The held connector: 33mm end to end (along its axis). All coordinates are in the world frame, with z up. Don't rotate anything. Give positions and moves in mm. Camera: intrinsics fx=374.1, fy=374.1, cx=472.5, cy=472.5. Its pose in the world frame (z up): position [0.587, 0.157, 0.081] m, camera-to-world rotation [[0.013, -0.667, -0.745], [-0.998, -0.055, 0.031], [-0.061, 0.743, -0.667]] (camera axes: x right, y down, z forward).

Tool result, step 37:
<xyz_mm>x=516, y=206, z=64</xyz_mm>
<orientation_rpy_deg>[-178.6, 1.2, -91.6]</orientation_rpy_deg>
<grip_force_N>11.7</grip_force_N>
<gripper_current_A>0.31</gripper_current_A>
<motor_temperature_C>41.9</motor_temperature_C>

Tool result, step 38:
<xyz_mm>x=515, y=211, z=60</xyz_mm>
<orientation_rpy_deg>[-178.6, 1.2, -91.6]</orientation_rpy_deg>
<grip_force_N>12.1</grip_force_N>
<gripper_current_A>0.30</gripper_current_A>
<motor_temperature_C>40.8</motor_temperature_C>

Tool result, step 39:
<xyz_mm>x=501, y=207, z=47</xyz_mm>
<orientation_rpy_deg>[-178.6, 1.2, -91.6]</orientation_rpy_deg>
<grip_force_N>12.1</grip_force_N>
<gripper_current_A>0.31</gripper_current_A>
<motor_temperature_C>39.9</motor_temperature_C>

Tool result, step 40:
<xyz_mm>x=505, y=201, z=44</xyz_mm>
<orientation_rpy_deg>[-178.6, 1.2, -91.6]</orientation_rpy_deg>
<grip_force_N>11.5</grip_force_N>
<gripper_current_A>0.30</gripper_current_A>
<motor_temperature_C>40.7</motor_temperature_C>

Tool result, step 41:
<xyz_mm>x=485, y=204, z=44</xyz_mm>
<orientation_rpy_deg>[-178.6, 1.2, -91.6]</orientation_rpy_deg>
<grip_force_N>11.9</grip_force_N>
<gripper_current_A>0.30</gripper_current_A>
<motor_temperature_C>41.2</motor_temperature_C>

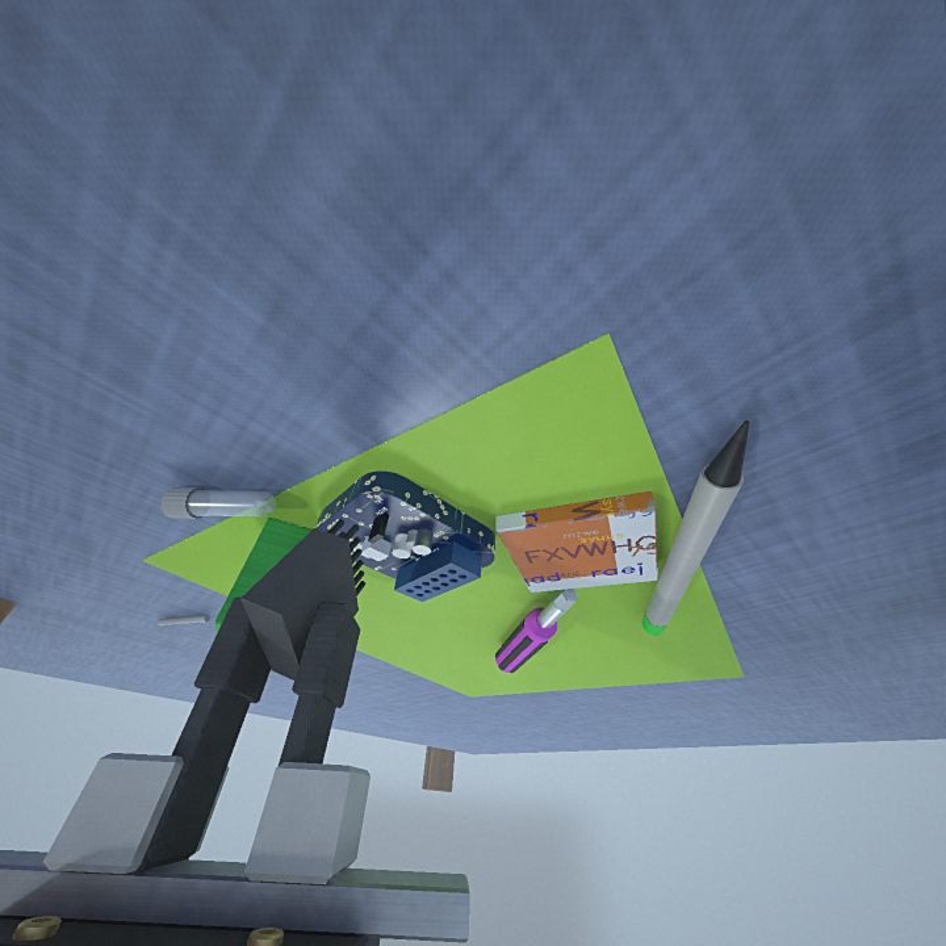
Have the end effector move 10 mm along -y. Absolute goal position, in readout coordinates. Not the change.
x=485, y=194, z=44

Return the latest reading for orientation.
[-178.6, 1.2, -91.6]

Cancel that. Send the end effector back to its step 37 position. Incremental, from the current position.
x=31, y=2, z=20

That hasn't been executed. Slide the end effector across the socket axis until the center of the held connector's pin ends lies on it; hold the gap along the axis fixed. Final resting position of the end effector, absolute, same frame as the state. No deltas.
x=456, y=180, z=44
